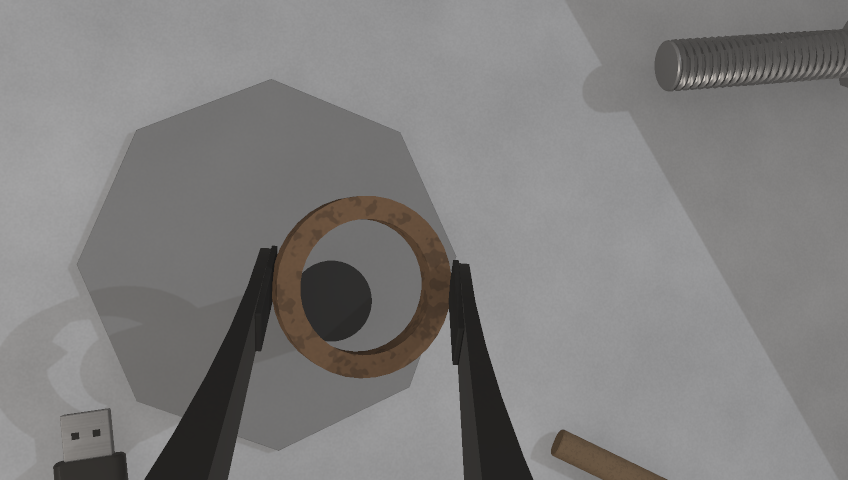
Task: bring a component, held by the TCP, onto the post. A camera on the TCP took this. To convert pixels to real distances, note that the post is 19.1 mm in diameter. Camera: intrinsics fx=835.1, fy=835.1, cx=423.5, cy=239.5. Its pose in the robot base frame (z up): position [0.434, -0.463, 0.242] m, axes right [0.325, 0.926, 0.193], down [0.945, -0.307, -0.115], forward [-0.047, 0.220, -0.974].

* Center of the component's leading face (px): (359, 285)
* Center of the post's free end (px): (331, 300)
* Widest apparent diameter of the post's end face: 81 px
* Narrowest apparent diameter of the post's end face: 80 px
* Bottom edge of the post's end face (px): (331, 341)
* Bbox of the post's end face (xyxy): [291, 260, 371, 341]
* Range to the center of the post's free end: 19.9 cm
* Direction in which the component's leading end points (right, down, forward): [-0.36, -0.01, 0.93]

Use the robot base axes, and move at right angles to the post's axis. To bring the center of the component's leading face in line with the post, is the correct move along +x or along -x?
+x

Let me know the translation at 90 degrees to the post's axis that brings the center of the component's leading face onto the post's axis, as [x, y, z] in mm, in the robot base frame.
[1.3, -6.9, 0.0]

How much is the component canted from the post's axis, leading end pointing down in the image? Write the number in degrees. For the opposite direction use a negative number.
-7

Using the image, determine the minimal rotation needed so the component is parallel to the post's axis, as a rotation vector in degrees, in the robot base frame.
[7, -10, 0]

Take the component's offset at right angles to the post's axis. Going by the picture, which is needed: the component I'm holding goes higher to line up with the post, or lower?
lower

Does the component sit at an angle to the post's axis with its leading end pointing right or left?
Left

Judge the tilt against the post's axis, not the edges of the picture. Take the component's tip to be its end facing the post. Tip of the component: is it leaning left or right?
Left.

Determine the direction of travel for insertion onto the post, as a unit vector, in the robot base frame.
[0.00, 0.00, -1.00]
